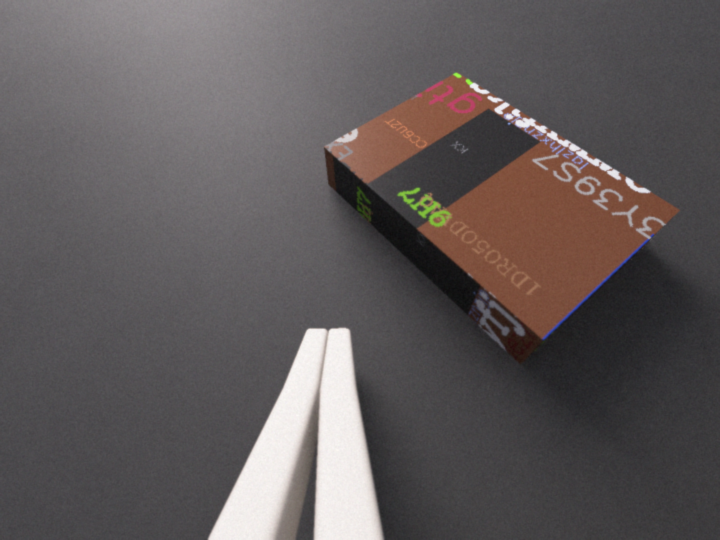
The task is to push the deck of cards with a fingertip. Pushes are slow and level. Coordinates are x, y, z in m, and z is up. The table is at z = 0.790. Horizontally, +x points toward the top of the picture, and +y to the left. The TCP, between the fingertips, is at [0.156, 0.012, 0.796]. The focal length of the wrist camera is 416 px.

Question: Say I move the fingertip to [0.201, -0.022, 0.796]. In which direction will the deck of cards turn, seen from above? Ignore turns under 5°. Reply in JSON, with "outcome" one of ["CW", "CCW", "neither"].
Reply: {"outcome": "CW"}
